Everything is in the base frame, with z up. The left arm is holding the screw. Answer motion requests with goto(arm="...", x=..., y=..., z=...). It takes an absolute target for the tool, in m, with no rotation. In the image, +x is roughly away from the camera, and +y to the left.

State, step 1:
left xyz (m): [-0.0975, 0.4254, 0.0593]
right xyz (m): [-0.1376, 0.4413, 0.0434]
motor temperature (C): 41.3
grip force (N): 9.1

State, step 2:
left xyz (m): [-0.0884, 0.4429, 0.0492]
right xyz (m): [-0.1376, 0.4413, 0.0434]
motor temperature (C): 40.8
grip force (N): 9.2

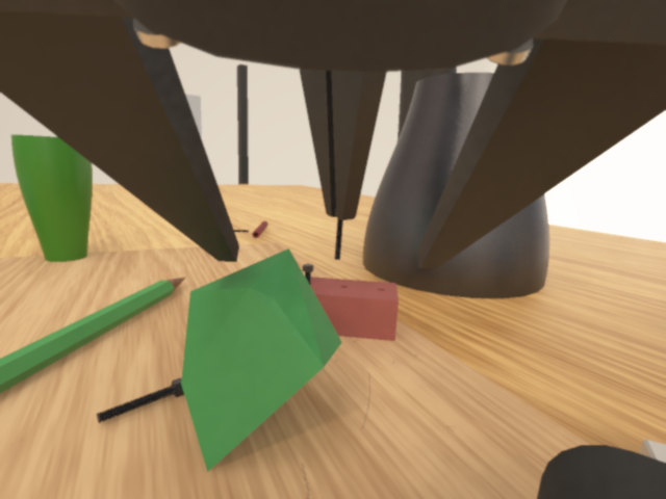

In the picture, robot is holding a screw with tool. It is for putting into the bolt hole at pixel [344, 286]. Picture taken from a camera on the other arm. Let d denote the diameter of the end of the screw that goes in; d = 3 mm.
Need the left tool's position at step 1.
[-0.0975, 0.4254, 0.0593]
